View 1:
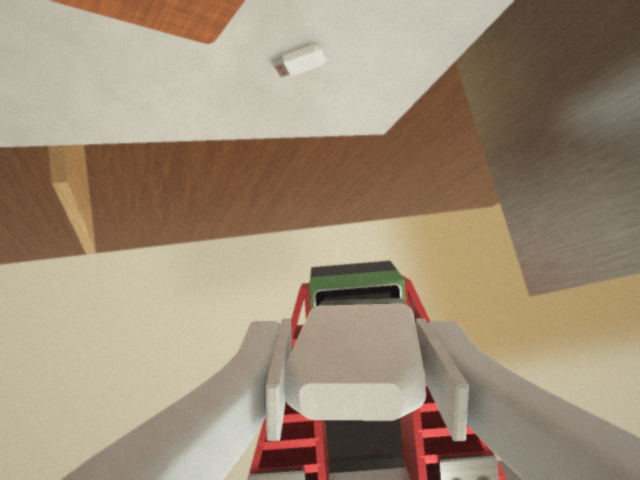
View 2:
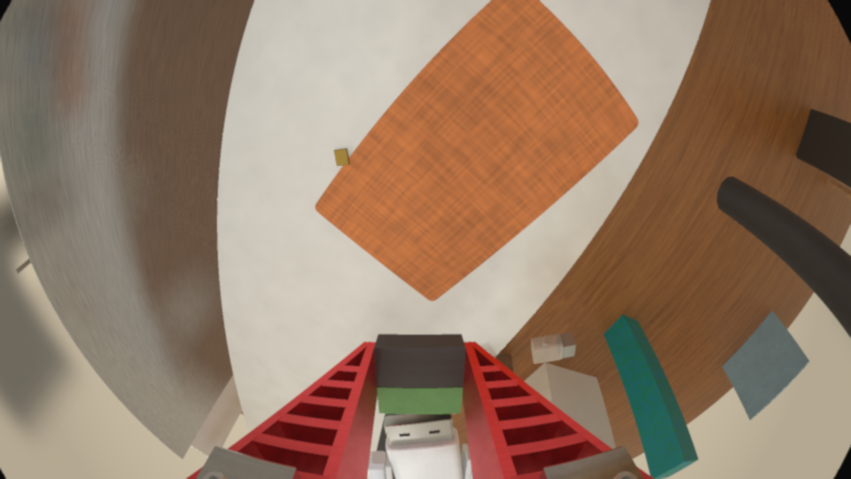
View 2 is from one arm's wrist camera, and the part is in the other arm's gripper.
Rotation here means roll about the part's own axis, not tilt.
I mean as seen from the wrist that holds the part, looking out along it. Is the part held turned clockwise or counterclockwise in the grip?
counterclockwise
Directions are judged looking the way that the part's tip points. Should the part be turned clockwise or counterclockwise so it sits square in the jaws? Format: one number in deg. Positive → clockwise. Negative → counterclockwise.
4.3
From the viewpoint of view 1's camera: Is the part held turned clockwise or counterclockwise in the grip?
counterclockwise
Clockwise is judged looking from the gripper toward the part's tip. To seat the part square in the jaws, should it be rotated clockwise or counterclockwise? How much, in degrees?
clockwise, 4.3°
